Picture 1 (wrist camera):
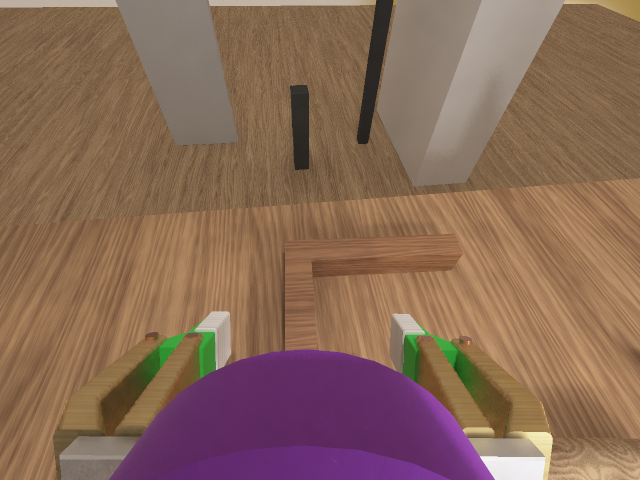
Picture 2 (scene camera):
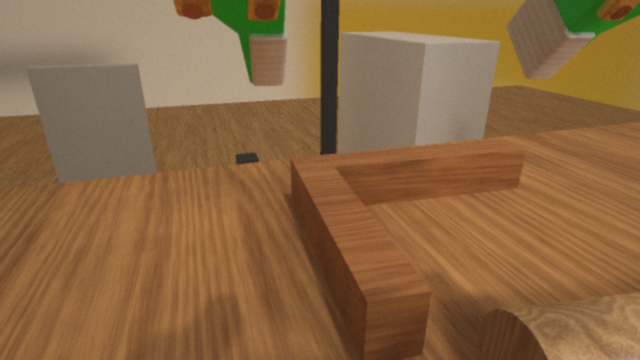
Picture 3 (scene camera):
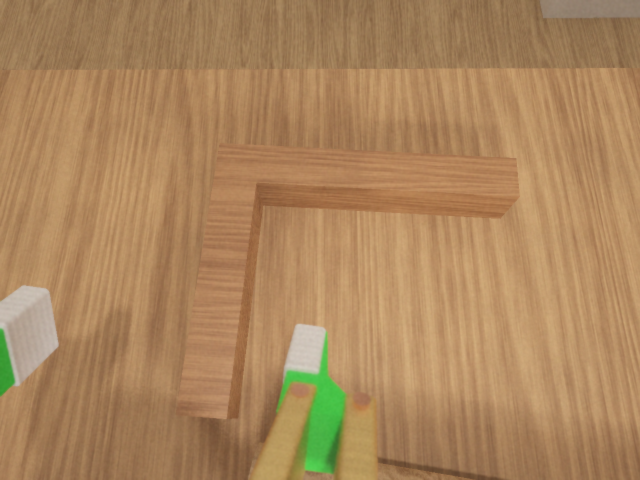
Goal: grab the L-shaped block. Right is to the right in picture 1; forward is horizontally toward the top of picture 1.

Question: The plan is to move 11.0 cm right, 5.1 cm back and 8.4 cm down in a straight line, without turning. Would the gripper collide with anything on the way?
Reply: Yes.
